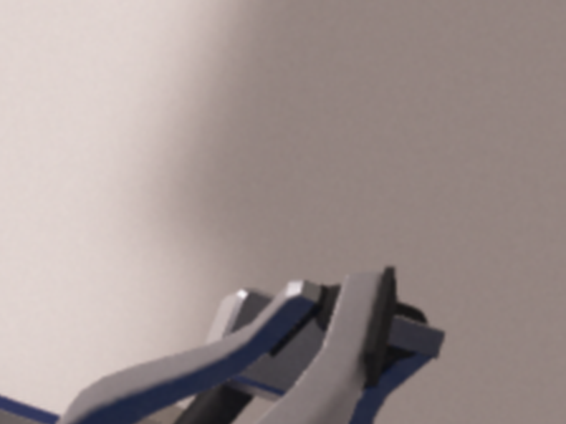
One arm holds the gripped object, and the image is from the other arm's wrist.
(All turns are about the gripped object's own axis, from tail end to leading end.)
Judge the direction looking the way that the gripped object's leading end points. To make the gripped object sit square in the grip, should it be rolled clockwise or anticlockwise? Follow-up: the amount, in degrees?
Anticlockwise, 5°

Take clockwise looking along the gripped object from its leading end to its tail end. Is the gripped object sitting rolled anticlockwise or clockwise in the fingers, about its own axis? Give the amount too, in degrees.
Anticlockwise, 5°

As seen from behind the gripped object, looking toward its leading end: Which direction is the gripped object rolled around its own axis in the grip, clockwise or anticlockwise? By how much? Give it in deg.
Clockwise, 5°

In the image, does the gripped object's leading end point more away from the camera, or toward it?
Toward
